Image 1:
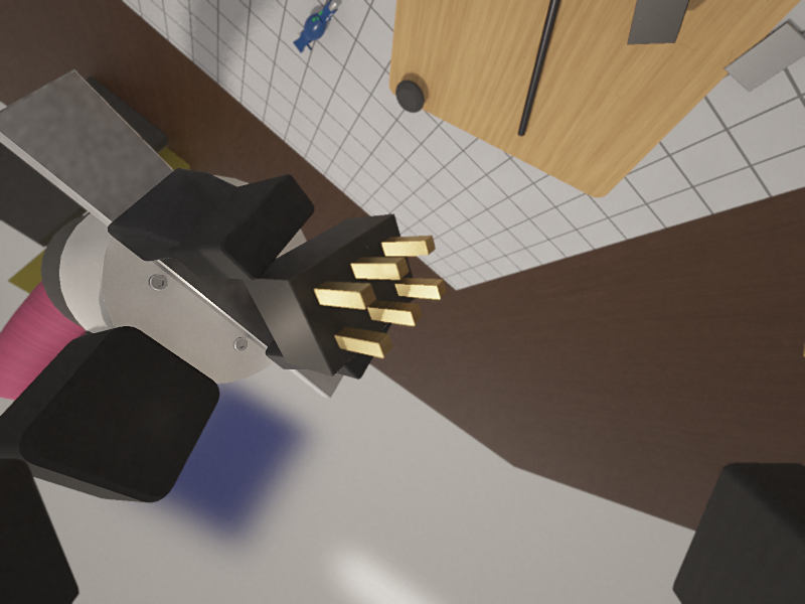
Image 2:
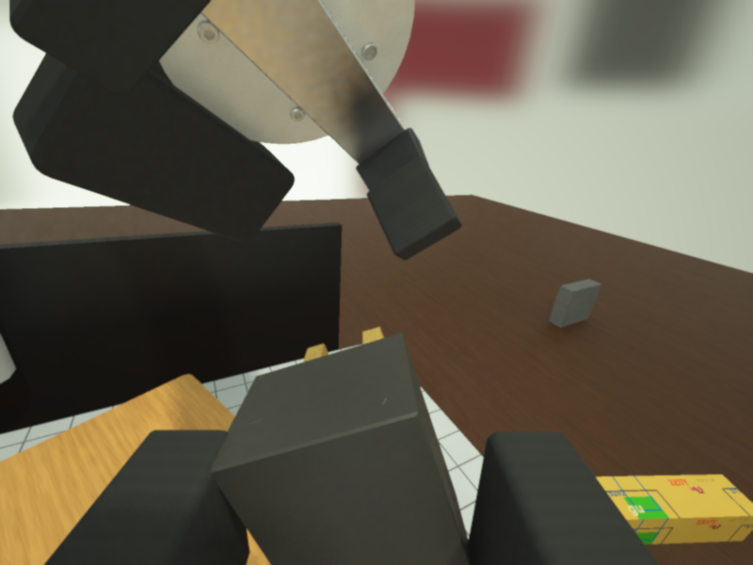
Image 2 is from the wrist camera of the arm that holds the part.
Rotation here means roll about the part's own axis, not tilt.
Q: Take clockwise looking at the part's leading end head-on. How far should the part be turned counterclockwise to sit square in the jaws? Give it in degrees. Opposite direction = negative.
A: 20

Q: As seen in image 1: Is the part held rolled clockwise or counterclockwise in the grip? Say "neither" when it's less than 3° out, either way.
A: Clockwise

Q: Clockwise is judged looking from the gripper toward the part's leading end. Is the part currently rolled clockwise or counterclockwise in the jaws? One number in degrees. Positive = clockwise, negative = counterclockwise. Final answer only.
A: -20
